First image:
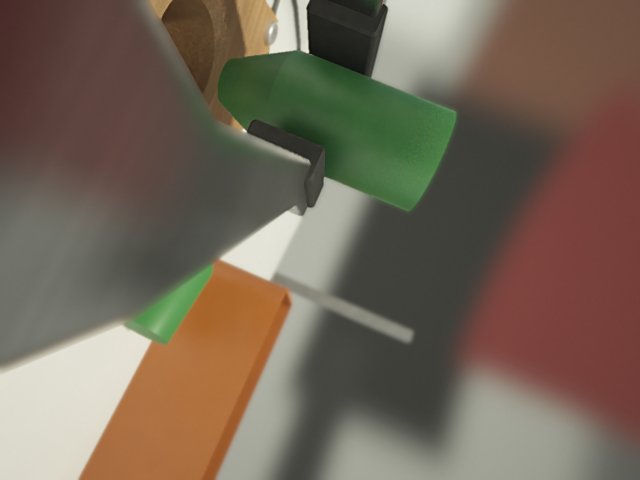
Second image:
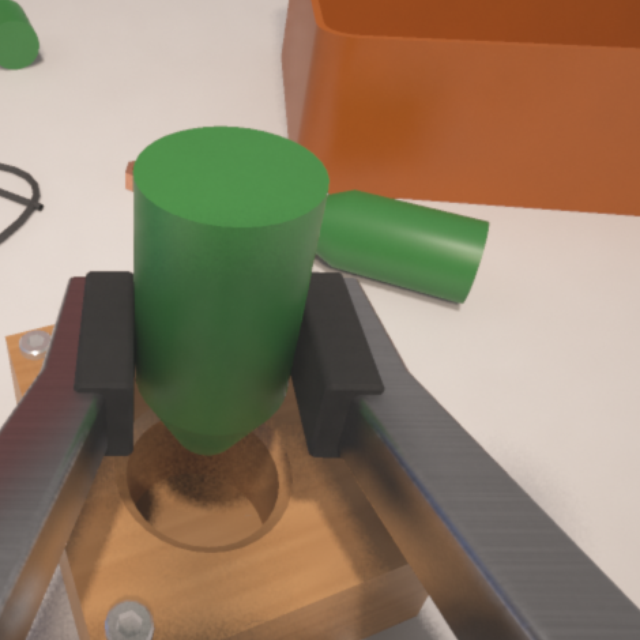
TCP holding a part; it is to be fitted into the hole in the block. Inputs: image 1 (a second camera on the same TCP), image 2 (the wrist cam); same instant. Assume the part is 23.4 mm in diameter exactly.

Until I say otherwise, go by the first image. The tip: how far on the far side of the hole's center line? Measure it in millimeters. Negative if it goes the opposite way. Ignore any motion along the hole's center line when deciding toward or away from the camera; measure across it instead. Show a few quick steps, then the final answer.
The first image: tip at (228, 81), hole at (192, 64)
The second image: tip at (205, 428), hole at (202, 466)
Let g be the gap along the axis, d the offset away from the first image's camera, and s the offset downward in the first image
s ≈ 0.5 mm
In the first image it looks 8.2 mm out along the axis: 0.87 g + 0.49 d = 8.2
In the second image it looks -0.2 mm across the axis (right is positive): -0.55 d + 0.83 s = -0.2
Solving: g = 8.8 mm, d = 1.1 mm
Answer: 1.1
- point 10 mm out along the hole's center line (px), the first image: (232, 80)
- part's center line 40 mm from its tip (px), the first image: (389, 147)
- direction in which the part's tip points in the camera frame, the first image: [-0.92, -0.39, 0.05]
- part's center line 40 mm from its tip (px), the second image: (223, 234)
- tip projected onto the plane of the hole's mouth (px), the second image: (202, 460)
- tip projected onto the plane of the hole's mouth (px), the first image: (194, 67)
